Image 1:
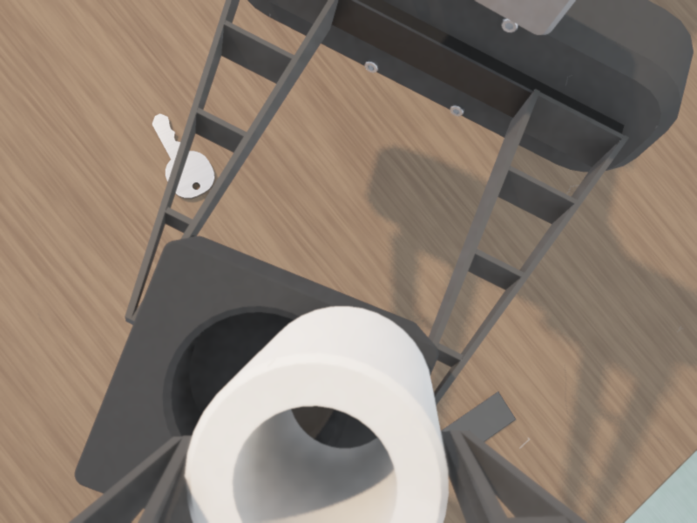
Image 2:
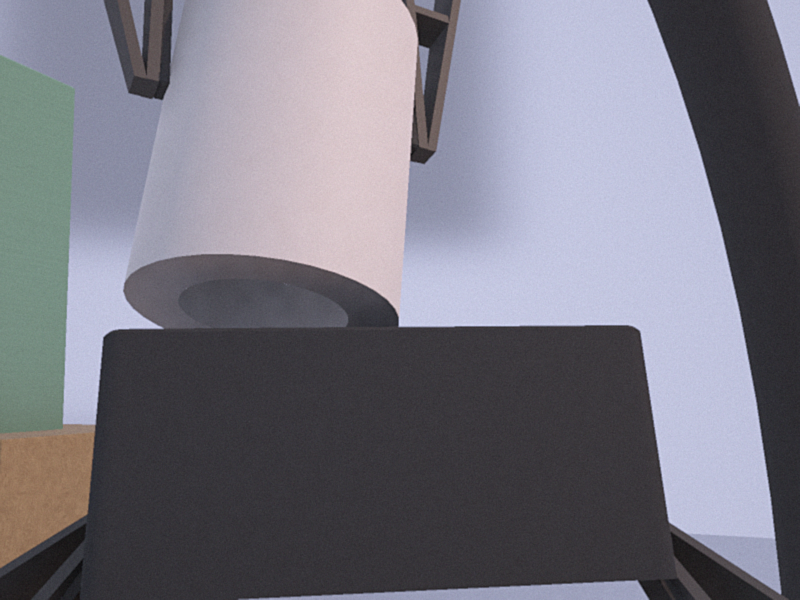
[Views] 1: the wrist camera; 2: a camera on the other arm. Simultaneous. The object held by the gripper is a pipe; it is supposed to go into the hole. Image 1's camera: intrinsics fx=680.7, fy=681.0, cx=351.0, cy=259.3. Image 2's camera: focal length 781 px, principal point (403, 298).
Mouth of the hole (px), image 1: (256, 398)
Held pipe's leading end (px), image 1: (343, 394)
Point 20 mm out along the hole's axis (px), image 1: (246, 427)
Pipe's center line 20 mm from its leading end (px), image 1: (333, 424)
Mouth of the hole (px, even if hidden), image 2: (378, 377)
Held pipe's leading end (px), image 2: (264, 313)
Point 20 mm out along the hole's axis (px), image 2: (374, 250)
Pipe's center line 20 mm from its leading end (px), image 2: (282, 184)
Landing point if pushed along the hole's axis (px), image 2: (263, 362)
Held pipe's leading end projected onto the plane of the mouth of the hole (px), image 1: (342, 386)
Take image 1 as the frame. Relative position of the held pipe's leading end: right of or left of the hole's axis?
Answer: Right
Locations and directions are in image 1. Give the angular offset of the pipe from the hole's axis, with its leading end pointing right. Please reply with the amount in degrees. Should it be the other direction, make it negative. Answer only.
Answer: 7
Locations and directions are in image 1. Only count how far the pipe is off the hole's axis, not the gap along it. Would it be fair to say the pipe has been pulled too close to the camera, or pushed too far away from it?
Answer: pulled
